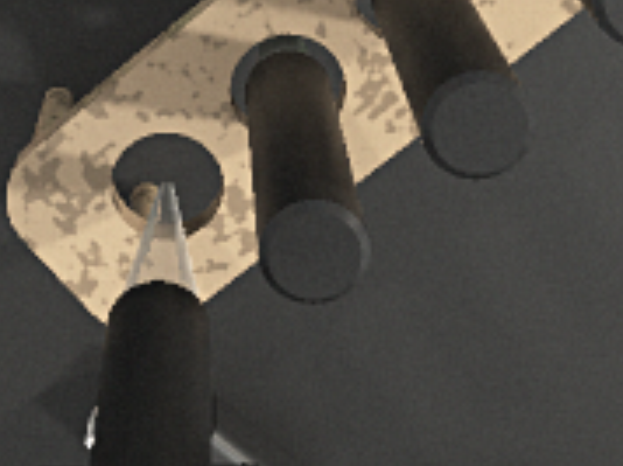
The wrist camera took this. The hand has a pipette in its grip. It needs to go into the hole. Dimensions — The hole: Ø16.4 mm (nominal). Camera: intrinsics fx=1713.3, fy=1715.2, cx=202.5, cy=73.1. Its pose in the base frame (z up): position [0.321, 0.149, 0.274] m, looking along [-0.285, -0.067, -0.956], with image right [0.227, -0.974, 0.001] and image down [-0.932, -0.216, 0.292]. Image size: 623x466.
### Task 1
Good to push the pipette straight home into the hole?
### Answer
Yes. It's lined up and straight, so push it straight in.
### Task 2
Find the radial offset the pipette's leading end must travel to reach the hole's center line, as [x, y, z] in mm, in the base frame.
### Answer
[-0.1, -0.1, 0.0]
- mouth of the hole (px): (166, 186)
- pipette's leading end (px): (166, 188)
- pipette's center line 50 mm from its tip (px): (157, 344)
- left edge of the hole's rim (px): (109, 183)
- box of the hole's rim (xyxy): [109, 132, 224, 239]
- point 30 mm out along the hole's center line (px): (162, 271)
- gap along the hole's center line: 1.2 mm
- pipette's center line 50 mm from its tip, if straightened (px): (157, 345)
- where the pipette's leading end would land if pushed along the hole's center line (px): (166, 185)
